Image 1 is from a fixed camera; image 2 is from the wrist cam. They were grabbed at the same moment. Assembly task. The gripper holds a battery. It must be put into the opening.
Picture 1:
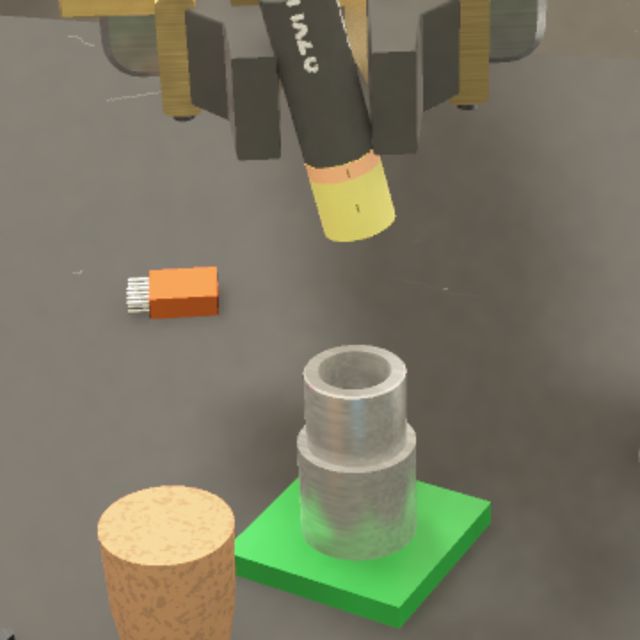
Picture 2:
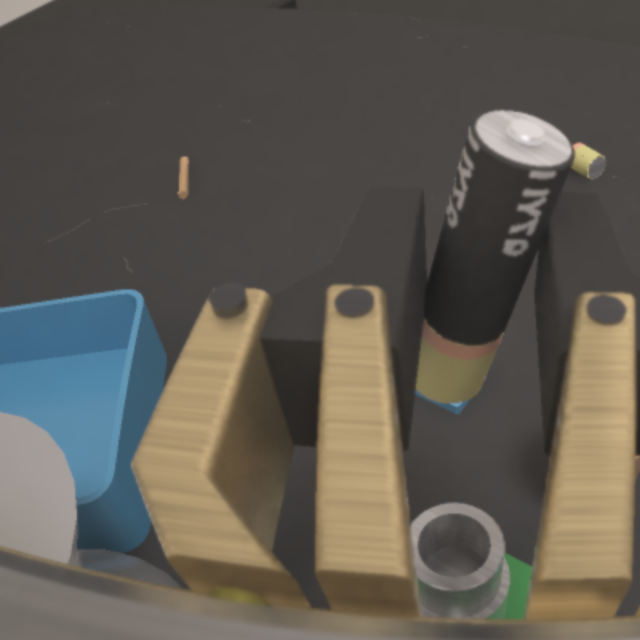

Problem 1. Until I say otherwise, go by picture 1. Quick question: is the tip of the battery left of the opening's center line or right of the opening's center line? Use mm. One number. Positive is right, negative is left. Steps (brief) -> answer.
Tip at x=360, y=225, opening at x=354, y=370
Gap along the axis ≈ 41.4 mm
Pushed straight in, it lands at x=364, y=404
Its miss has a component of 9.3 px right
Scale that way ≈ 4.75 px/mm
Offset = 9.3 / 4.75 = 2.0 mm
=> 2.0

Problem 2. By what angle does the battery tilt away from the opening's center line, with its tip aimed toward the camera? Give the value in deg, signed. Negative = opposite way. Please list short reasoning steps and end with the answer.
If it were straight, the battery would be seen about 63° from end-on
It's seen about 66° from end-on
Its upper end leans 66 - 63 = 3° away from the camera, so its tip points toward the camera
=> 3

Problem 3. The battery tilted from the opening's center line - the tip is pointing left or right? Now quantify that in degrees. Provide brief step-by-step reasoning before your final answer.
Tip at x=360, y=225
30 mm back along its center line: x=321, y=84
If it were straight, that would be at x=356, y=82
The difference has a component of 35.4 px left
At about 5.3 px/mm, that's 35.4 / 5.3 = 6.7 mm
Its upper end leans asin(6.7 / 30) = 13° that way, so its tip points right
=> 13° right

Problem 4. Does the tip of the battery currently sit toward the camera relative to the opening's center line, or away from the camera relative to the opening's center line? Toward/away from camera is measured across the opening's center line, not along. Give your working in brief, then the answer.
Picture 1: tip at x=360, y=225, opening at x=354, y=370
Picture 2: tip at x=444, y=372, opening at x=454, y=544
Let g be the gap along the axis, d the offset away from picture 1's camera, and s the offset to the right in picture 1
s ≈ 1.9 mm
In picture 1 it looks 28.3 mm out along the axis: 0.86 g + 0.52 d = 28.3
In picture 2 it looks 30.8 mm out along the axis: 0.44 g - 0.89 d + 0.07 s = 30.8
Solving: g = 41.4 mm, d = -14.0 mm
=> toward

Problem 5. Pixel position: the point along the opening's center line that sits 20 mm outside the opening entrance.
x=352, y=287

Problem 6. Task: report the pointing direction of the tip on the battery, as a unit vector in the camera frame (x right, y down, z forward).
[0.27, 0.81, 0.52]

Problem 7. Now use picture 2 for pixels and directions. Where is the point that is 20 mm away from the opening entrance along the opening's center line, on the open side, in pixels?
x=452, y=499

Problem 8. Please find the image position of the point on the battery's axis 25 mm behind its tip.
x=477, y=273

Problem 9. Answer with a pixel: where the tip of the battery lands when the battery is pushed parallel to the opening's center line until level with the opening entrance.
x=448, y=491
